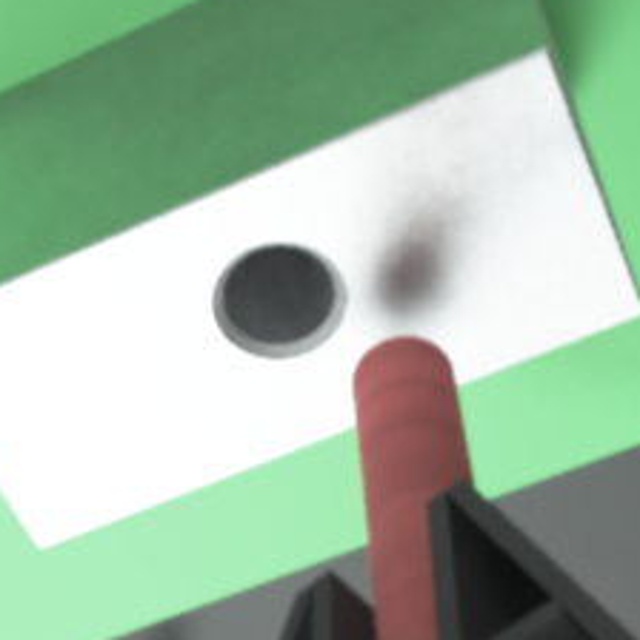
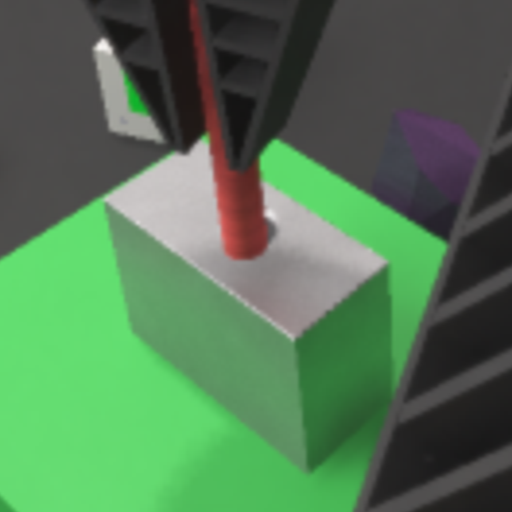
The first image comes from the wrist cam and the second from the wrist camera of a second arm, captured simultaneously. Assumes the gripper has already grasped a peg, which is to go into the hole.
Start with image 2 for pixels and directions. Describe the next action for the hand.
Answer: Move the peg 1.7 mm right and 10.6 mm away from the camera. Then slide it straight in.
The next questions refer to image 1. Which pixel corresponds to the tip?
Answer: x=402, y=380
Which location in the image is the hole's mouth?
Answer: x=279, y=301
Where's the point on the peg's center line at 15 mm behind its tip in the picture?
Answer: x=418, y=486
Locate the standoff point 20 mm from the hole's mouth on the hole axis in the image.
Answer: x=286, y=436
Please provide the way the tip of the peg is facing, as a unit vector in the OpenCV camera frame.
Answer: [0.00, -0.66, 0.75]
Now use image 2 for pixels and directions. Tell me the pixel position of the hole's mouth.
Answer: x=252, y=228
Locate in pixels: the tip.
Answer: x=246, y=244
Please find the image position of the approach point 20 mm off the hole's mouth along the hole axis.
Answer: x=244, y=153
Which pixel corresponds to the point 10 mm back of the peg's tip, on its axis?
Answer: x=241, y=206
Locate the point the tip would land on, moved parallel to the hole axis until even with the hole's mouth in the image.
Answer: x=248, y=267
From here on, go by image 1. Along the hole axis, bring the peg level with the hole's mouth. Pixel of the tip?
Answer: x=397, y=341
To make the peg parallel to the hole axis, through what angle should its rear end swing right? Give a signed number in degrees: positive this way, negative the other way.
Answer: 0.0
